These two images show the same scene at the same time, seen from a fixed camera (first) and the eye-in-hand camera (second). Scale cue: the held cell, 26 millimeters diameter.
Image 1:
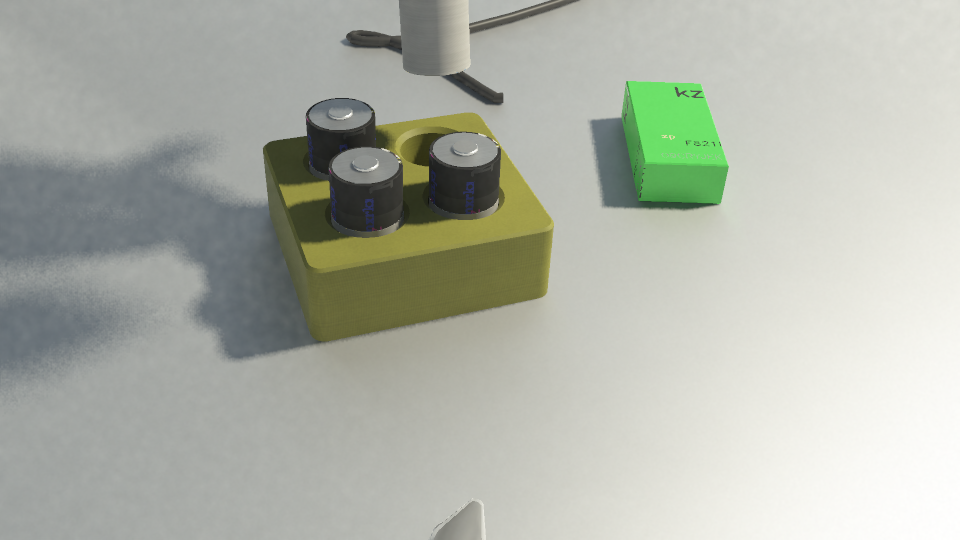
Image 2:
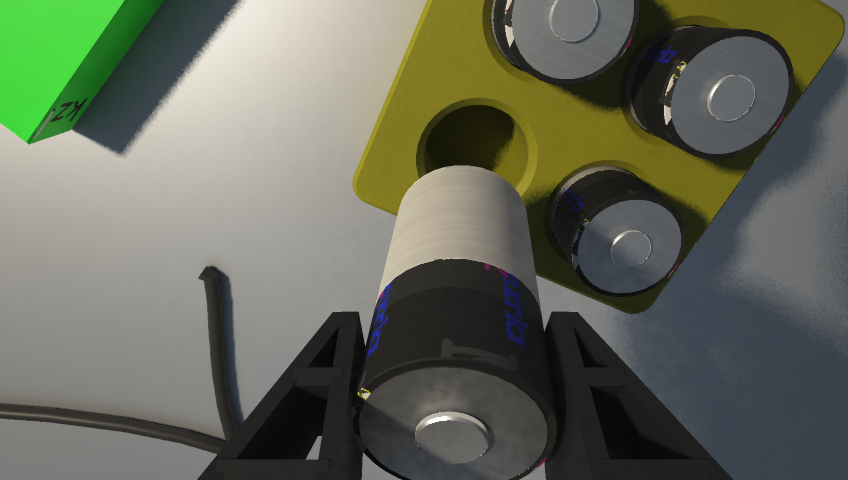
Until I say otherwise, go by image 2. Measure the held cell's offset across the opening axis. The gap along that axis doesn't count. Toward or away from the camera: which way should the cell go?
Toward the camera
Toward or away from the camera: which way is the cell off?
Away from the camera
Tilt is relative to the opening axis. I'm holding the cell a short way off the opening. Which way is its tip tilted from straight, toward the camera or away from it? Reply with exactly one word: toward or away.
toward
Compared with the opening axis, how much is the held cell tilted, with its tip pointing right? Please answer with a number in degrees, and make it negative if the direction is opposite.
7
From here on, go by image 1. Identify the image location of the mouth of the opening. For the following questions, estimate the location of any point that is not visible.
(433, 146)
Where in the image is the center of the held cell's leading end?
(436, 66)
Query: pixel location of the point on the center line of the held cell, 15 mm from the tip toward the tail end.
(434, 27)
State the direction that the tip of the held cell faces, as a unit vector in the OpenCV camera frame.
[0.03, 0.89, 0.46]
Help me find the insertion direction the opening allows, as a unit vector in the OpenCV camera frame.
[-0.04, 0.78, 0.62]
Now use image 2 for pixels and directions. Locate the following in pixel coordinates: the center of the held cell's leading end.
(461, 222)
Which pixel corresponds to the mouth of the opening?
(476, 159)
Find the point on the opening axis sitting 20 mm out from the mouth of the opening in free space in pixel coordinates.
(485, 183)
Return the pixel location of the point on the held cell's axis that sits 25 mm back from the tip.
(458, 303)
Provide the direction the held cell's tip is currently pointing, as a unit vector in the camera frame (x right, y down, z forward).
[0.08, -0.55, 0.83]
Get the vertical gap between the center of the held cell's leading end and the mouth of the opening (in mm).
31 mm
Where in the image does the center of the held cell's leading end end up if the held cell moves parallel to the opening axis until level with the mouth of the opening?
(453, 178)
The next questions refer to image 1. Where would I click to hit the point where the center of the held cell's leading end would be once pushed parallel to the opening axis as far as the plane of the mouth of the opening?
(435, 136)
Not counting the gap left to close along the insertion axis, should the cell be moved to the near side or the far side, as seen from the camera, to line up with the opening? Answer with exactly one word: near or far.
near
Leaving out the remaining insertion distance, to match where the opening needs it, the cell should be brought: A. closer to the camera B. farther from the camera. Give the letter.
A
